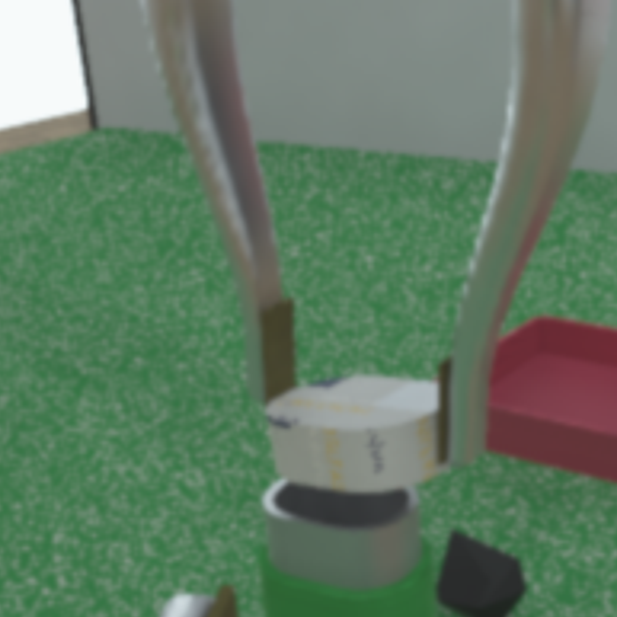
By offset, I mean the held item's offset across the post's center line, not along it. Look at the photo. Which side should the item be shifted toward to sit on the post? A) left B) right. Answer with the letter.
A

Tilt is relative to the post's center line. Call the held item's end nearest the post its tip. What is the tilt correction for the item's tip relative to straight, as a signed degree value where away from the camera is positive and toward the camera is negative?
+5.9°

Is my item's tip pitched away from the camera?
No.

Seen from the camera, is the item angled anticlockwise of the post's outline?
No

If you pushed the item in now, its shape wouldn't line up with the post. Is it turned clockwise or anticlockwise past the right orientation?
It's turned clockwise past it.

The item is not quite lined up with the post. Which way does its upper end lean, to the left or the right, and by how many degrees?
To the left, 3.8°

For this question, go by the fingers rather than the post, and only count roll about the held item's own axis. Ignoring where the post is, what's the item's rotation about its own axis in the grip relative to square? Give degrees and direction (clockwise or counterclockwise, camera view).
3.6° clockwise

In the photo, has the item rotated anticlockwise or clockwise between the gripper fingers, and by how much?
It has rotated 3.6° clockwise between the fingers.
